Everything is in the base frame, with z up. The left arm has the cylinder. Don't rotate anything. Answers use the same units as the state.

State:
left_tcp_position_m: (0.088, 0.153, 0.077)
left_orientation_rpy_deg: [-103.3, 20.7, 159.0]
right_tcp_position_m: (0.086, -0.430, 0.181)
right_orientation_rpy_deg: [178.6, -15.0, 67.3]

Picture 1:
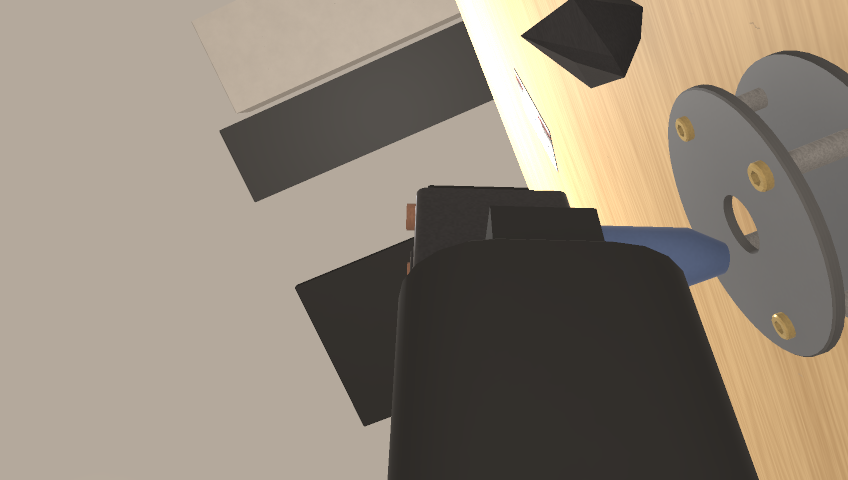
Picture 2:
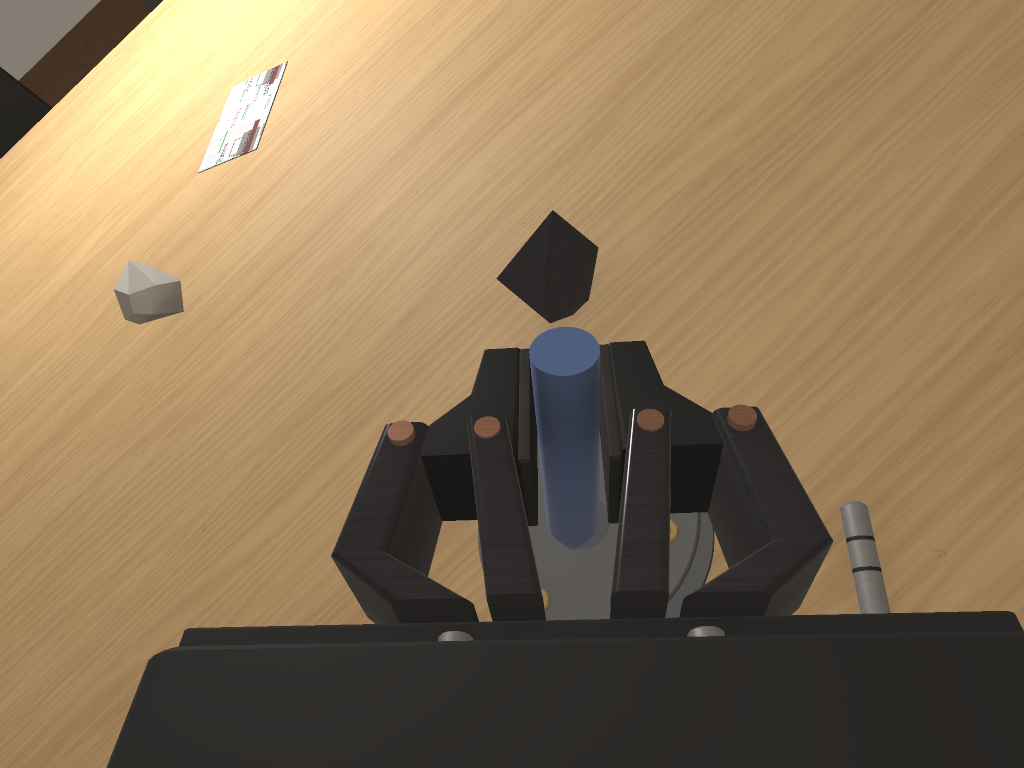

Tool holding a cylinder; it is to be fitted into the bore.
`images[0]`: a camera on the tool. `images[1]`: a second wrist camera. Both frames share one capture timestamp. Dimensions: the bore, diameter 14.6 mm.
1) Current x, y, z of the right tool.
(0.086, -0.430, 0.181)
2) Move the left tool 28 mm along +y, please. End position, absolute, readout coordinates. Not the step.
(0.088, 0.181, 0.077)
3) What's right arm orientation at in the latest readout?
[178.6, -15.0, 67.3]
